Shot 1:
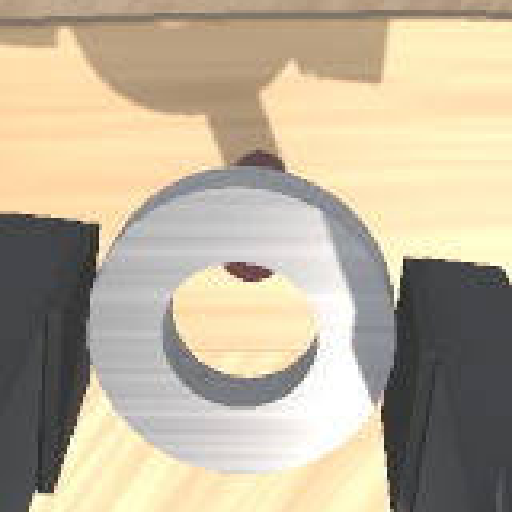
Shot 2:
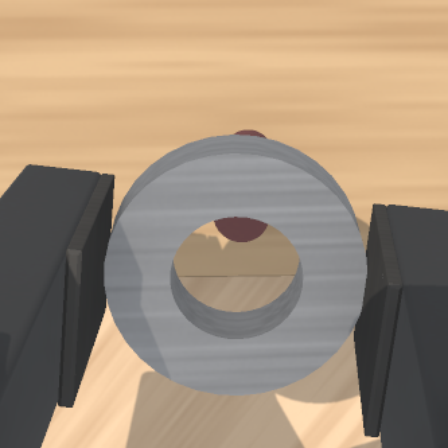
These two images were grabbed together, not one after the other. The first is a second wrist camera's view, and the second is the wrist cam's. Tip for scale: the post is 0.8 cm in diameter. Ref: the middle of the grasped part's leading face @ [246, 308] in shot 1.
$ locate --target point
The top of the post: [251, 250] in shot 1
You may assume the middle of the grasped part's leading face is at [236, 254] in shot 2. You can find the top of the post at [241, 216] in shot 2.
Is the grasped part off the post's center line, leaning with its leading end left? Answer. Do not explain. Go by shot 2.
yes
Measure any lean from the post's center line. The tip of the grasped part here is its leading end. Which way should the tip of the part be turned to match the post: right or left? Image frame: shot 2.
Right
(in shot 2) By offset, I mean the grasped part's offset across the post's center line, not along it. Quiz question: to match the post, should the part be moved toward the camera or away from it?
Away from it
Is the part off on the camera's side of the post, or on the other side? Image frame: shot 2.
the camera's side
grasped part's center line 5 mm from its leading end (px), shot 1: [242, 325]
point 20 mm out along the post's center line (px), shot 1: [245, 311]
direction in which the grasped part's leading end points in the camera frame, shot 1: [0.02, -0.36, 0.93]
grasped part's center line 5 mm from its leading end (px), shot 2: [236, 269]
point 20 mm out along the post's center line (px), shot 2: [235, 269]
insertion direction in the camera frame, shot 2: [-0.03, -0.36, 0.93]
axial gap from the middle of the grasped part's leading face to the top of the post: 17 mm
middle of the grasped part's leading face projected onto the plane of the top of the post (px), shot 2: [241, 210]
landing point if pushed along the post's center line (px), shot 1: [251, 257]
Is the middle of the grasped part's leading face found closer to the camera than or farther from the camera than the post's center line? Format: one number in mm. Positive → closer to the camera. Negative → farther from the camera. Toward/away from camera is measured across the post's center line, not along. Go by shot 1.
-1
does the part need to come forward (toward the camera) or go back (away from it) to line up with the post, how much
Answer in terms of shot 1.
forward, 1 mm
